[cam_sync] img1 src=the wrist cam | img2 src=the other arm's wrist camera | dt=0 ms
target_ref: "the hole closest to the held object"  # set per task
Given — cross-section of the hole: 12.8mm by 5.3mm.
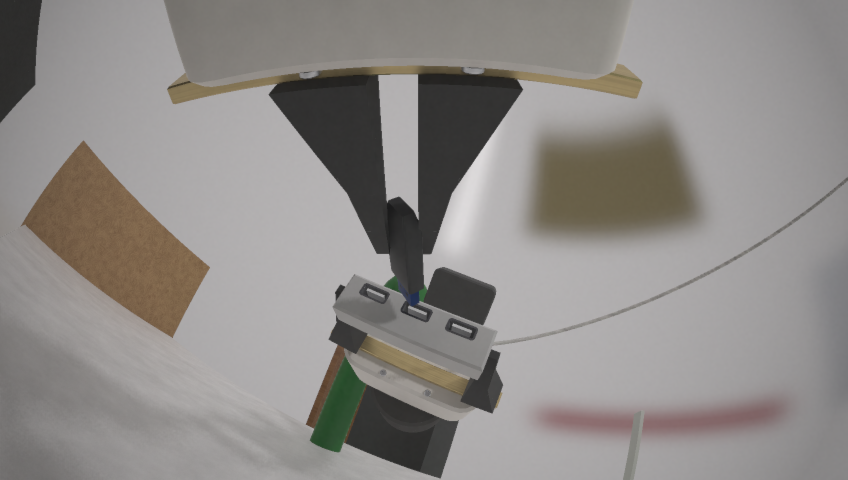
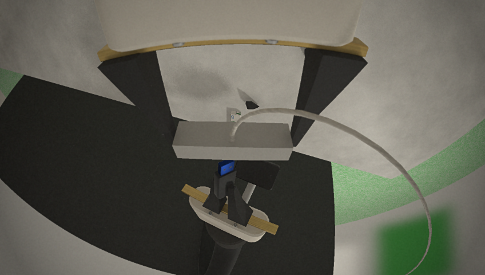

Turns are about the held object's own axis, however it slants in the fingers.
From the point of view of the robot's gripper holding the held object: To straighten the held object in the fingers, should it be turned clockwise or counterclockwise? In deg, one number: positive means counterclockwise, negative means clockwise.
-31
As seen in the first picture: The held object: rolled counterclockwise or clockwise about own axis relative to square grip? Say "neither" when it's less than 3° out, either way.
Counterclockwise
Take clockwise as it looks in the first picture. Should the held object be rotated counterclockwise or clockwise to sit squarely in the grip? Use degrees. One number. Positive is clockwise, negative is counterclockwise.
+31
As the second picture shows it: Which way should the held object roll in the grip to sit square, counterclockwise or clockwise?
Counterclockwise
